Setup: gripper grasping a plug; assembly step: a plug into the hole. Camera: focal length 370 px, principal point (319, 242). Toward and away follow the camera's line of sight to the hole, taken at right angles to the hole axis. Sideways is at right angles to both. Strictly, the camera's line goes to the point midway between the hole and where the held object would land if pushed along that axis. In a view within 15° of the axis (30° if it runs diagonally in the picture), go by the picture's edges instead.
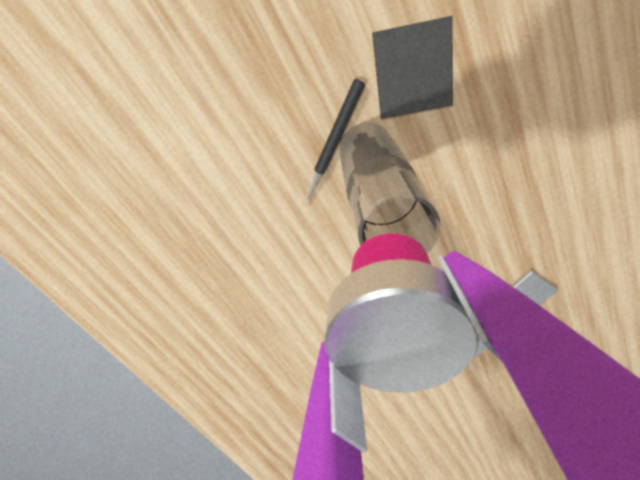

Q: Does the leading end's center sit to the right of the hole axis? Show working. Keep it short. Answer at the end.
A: Leading end at (389, 265), hole at (399, 232)
Gap along the axis ≈ 24.3 mm
Pushed straight in, it lands at (380, 234)
Its miss has a component of 18.1 px to the left
Scale that way ≈ 2.37 px/mm
Offset = 18.1 / 2.37 = 7.6 mm
So: No
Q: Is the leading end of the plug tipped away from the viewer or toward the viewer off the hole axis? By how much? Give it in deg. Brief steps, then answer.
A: Leading end at (389, 265)
30 mm back along its center line: (397, 324)
If it were straight, that would be at (406, 319)
The difference has a component of 2.7 px away from the viewer
At about 2.49 px/mm, that's 2.7 / 2.49 = 1.1 mm
Its tail end leans asin(1.1 / 30) = 2° that way, so its leading end points toward the viewer
So: Toward, 2 degrees
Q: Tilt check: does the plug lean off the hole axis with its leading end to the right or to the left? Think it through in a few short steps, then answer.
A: Leading end at (389, 265)
30 mm back along its center line: (397, 324)
If it were straight, that would be at (406, 319)
The difference has a component of 10.5 px to the left
At about 3.31 px/mm, that's 10.5 / 3.31 = 3.2 mm
Its tail end leans asin(3.2 / 30) = 6° that way, so its leading end points to the right
So: Right
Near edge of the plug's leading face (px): (378, 235)
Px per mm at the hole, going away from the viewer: 2.0
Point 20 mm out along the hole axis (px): (408, 257)
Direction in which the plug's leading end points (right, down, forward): [0.08, -0.55, 0.83]
